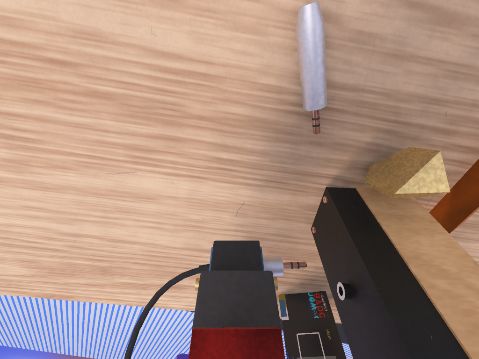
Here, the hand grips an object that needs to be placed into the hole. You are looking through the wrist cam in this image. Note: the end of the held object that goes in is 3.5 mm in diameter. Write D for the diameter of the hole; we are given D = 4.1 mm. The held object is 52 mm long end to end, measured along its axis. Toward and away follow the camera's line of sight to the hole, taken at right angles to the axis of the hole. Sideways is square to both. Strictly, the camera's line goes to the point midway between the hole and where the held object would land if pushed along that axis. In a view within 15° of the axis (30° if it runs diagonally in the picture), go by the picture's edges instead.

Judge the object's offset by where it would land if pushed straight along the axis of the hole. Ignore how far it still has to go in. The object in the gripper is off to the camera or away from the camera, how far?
Away from the camera, 13.3 mm.
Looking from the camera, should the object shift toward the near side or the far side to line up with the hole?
Near side
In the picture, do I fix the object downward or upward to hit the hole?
Fix it downward in the picture.
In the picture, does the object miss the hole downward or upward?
It misses upward in the picture.
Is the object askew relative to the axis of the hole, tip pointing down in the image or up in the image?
up
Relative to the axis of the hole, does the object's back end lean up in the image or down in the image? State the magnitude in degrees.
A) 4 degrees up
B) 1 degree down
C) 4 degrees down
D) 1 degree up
C
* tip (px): (306, 264)
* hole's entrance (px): (340, 291)
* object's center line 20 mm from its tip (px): (270, 266)
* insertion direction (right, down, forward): [1.00, 0.04, 0.01]
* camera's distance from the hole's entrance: 12.6 cm
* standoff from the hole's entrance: 11.3 mm
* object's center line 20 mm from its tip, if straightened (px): (269, 263)
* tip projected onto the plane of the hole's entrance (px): (326, 265)
